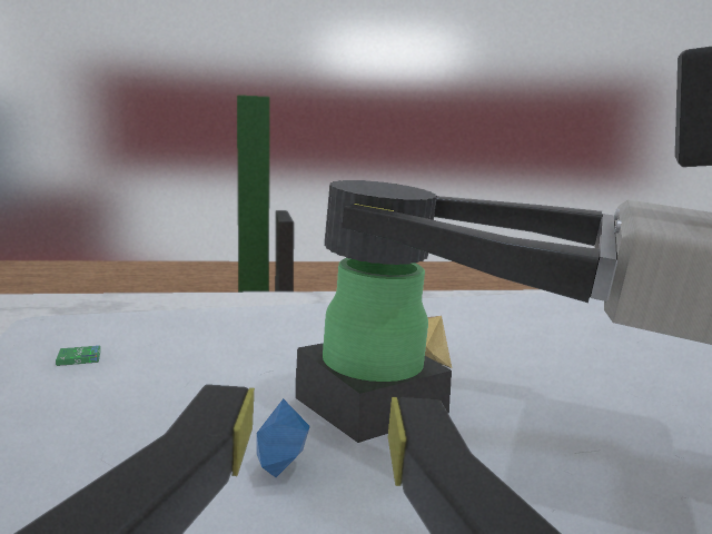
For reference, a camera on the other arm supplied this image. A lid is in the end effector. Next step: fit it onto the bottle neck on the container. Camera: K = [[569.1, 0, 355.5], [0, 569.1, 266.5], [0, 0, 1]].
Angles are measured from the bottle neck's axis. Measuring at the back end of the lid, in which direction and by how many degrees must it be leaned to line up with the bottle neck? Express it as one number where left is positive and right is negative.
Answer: +1.6°
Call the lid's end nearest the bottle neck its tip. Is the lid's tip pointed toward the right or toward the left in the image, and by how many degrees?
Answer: Toward the left, 1.6°
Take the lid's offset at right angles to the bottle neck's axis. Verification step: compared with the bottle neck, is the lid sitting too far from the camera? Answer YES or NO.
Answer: NO
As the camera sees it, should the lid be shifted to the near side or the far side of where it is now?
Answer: the far side
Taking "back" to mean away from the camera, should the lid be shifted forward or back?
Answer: back
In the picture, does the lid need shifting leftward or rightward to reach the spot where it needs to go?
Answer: It needs shifting rightward.
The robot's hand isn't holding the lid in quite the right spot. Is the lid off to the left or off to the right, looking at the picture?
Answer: It's off to the left.
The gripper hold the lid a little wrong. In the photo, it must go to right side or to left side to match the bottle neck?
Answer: Right side
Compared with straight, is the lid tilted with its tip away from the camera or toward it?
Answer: It's tilted with its tip away from the camera.
